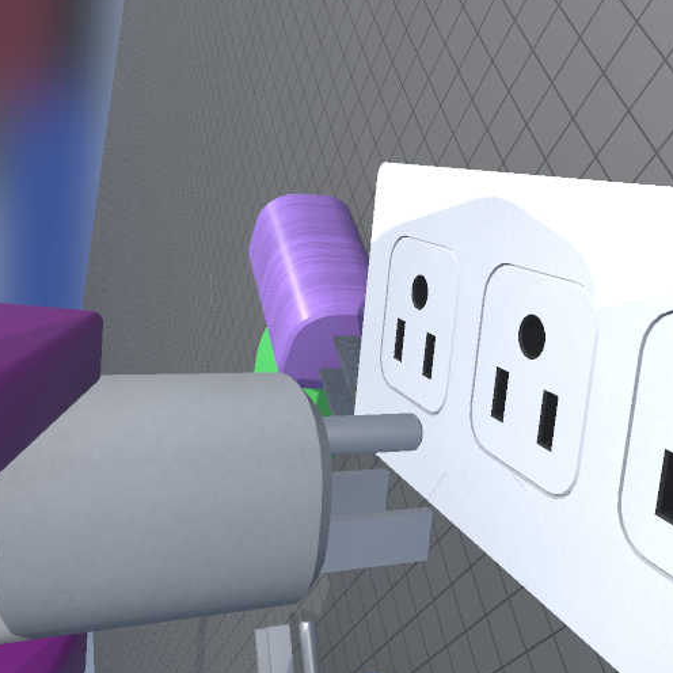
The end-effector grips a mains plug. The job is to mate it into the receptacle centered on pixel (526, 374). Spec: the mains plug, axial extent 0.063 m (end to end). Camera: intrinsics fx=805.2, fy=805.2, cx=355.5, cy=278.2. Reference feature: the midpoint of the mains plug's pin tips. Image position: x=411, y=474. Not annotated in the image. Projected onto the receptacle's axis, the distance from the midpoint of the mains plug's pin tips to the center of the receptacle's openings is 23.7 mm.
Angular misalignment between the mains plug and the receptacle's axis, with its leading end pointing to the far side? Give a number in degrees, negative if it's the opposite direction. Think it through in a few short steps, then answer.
Leading end at x=411, y=474
30 mm back along its center line: x=181, y=491
If it were straight, that would be at x=181, y=491
The difference has a component of 0.0 px to the near side
At about 1.77 px/mm, that's 0.0 / 1.77 = 0.0 mm
Its back end leans asin(0.0 / 30) = 0° that way
=> 0
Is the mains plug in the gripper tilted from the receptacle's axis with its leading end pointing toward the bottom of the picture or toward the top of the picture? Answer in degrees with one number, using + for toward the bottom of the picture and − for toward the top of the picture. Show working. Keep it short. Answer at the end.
Leading end at x=411, y=474
30 mm back along its center line: x=181, y=491
If it were straight, that would be at x=181, y=491
The difference has a component of 0.0 px toward the top of the picture
At about 8.87 px/mm, that's 0.0 / 8.87 = 0.0 mm
Its back end leans asin(0.0 / 30) = 0° that way
=> 0
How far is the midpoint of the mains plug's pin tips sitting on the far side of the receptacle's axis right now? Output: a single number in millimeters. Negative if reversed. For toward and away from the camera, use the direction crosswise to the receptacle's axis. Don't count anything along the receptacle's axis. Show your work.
Leading end at x=411, y=474, receptacle at x=526, y=374
Gap along the axis ≈ 23.7 mm
Pushed straight in, it lands at x=559, y=463
Its miss has a component of 25.2 px to the near side
Scale that way ≈ 4.09 px/mm
Offset = 25.2 / 4.09 = 6.2 mm
=> -6.2
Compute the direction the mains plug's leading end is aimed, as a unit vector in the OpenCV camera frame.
[0.92, 0.03, 0.39]
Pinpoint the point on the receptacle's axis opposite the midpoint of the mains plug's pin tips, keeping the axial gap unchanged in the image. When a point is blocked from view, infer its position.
x=386, y=377
